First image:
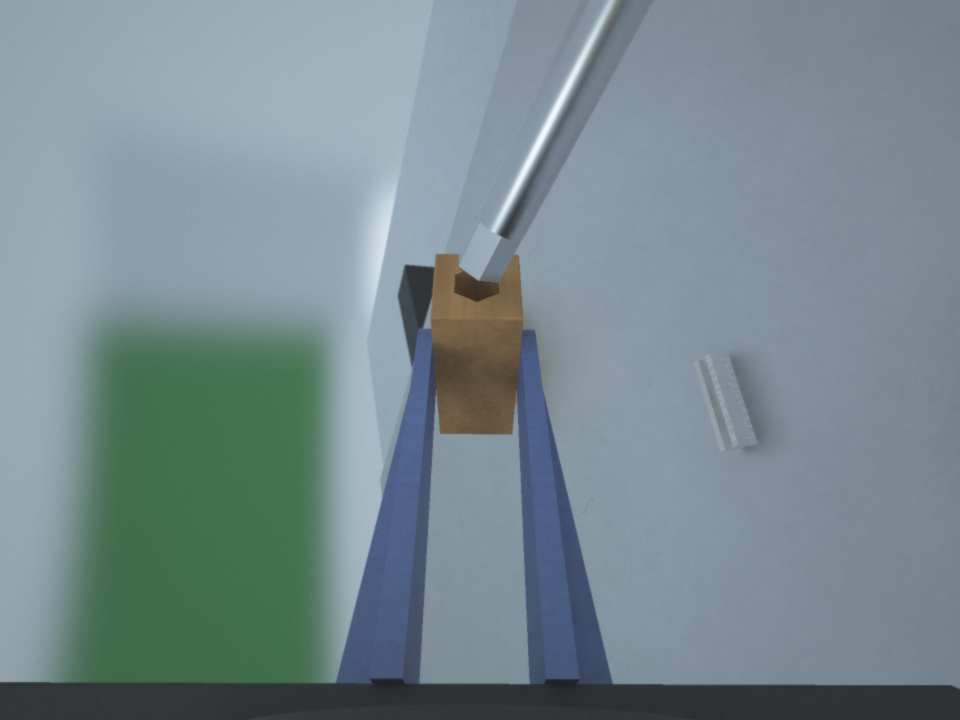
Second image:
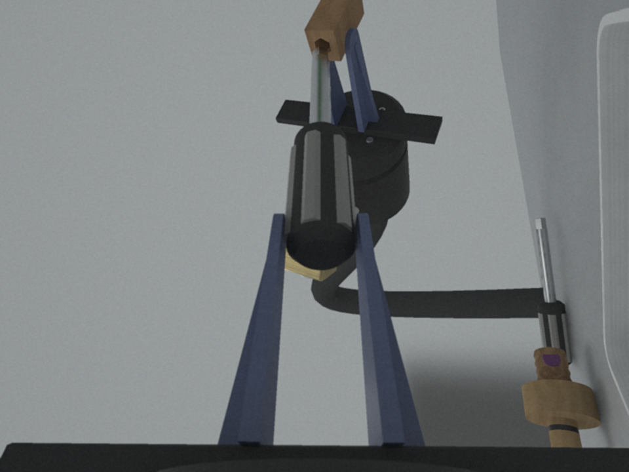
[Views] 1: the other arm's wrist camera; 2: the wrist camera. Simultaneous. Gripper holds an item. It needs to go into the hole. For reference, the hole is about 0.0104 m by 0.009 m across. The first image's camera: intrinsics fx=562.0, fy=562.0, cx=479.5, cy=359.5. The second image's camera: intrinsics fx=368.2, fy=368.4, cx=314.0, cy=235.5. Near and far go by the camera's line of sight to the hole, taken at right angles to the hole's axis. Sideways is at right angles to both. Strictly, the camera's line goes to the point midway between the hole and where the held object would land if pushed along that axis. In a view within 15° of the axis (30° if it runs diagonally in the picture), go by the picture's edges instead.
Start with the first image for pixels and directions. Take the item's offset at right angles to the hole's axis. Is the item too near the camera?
Yes
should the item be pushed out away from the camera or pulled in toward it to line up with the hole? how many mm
pushed out away from the camera, 1.4 mm
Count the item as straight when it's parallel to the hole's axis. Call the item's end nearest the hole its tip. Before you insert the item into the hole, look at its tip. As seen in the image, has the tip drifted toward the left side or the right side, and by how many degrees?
The left side, 25 degrees
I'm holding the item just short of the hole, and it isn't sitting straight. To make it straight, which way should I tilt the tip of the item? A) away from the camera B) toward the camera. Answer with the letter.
A
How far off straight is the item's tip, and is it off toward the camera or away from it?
14°, toward the camera
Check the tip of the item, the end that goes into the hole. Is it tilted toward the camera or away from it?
Toward the camera
